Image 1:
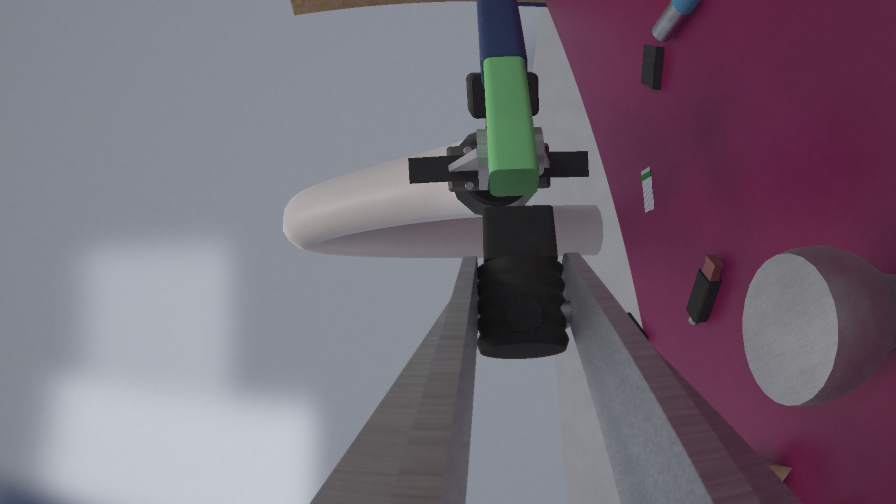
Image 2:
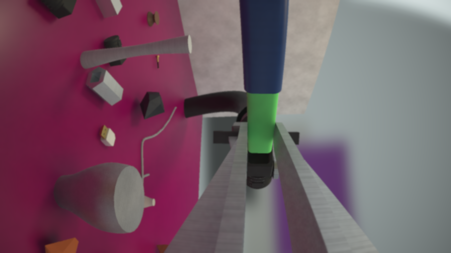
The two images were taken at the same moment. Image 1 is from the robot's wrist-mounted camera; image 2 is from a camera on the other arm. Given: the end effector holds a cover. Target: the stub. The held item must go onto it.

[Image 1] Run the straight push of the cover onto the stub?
Yes. It's lined up and straight, so slide it straight on.
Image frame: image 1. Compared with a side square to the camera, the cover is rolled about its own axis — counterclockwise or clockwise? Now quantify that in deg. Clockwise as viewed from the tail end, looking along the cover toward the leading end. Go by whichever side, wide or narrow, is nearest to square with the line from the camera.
clockwise, 3°
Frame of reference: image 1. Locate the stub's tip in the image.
(514, 183)
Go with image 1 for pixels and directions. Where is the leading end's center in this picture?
(516, 222)
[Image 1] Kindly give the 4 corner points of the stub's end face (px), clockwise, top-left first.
(488, 170), (540, 168), (537, 195), (490, 196)
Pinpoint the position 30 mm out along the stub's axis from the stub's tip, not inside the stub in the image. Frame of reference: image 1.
(520, 279)
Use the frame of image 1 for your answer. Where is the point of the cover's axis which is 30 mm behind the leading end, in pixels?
(522, 327)
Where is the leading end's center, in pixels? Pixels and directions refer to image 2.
(259, 154)
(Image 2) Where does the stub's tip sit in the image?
(259, 143)
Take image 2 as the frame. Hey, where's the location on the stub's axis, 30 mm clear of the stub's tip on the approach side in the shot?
(258, 166)
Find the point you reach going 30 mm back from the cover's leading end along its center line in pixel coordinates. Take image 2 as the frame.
(257, 174)
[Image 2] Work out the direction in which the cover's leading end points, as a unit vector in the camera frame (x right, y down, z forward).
[-0.09, -0.63, -0.77]
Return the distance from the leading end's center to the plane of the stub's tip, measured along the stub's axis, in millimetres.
12.9 mm
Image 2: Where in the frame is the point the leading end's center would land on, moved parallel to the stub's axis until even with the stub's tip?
(259, 143)
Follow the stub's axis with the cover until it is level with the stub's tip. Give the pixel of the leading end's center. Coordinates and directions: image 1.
(514, 183)
